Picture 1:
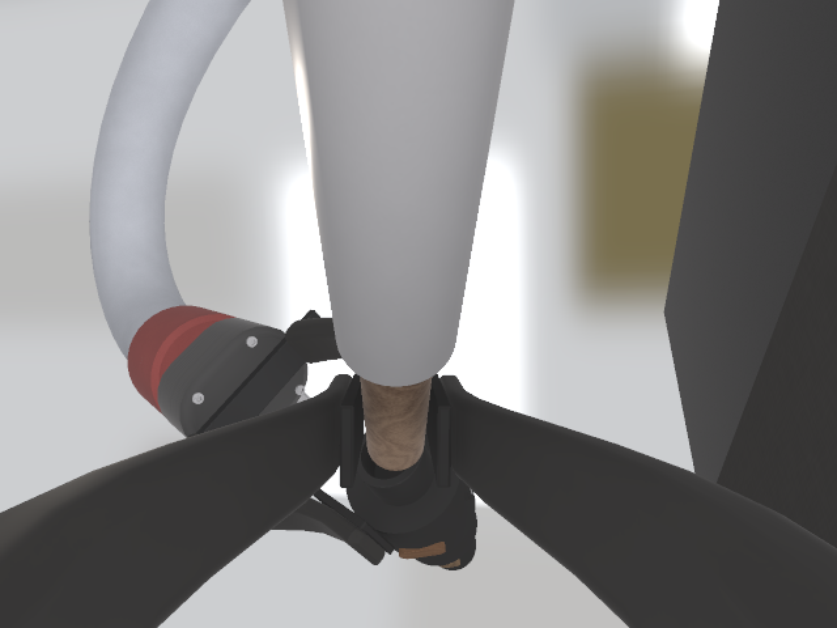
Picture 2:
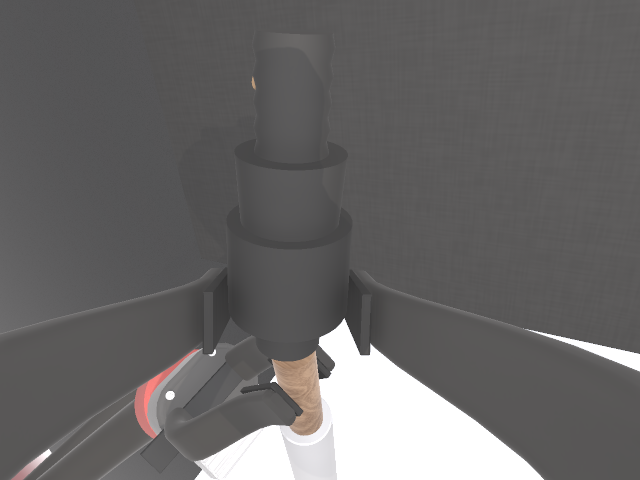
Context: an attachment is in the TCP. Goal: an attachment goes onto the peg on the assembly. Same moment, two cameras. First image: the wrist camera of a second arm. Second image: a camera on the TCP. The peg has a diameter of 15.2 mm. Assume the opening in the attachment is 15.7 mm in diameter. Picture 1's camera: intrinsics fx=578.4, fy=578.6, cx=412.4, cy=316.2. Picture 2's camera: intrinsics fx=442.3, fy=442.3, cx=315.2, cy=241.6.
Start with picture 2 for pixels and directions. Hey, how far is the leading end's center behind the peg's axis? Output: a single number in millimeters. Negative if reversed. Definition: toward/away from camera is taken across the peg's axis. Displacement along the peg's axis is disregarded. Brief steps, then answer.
Picture 2: leading end at [287, 339], peg at [292, 348]
Picture 1: leading end at [387, 452], peg at [395, 442]
Let g be the gap along the axis, d the offset away from picture 2's camera, and s the offset to the right in picture 2
s ≈ -1.1 mm
In picture 2 it looks 3.0 mm out along the axis: 0.53 g + 0.85 d + 0.01 s = 3.0
In picture 1 it looks -2.3 mm across the axis (right is positive): 0.68 d + 0.73 s = -2.3
Solving: g = 9.2 mm, d = -2.2 mm
=> -2.2
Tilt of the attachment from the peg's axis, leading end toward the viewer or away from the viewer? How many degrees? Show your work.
Leading end at [287, 339]
50 mm back along its center line: [290, 193]
If it were straight, that would be at [265, 223]
The difference has a component of 32.6 px away from the viewer
At about 2.57 px/mm, that's 32.6 / 2.57 = 12.7 mm
Its tail end leans asin(12.7 / 50) = 15° that way, so its leading end points toward the viewer
=> 15° toward
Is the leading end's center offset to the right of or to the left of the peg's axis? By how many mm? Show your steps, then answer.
Leading end at [287, 339], peg at [292, 348]
Gap along the axis ≈ 9.0 mm
Pushed straight on, it lands at [290, 354]
Its miss has a component of 3.3 px to the left
Scale that way ≈ 3.01 px/mm
Offset = 3.3 / 3.01 = 1.1 mm
=> 1.1 mm left
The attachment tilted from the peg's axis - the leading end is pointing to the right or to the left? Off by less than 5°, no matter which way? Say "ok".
Left
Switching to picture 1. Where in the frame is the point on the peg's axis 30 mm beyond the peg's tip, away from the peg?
[395, 479]
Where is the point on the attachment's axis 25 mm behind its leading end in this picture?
[411, 486]
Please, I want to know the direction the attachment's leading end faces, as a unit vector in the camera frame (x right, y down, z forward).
[-0.26, -0.60, -0.76]
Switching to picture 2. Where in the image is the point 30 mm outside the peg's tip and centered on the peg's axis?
[282, 292]
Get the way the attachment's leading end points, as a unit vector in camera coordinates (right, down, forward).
[-0.05, 0.88, 0.48]
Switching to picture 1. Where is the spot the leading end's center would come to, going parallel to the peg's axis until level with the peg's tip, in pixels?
[387, 440]
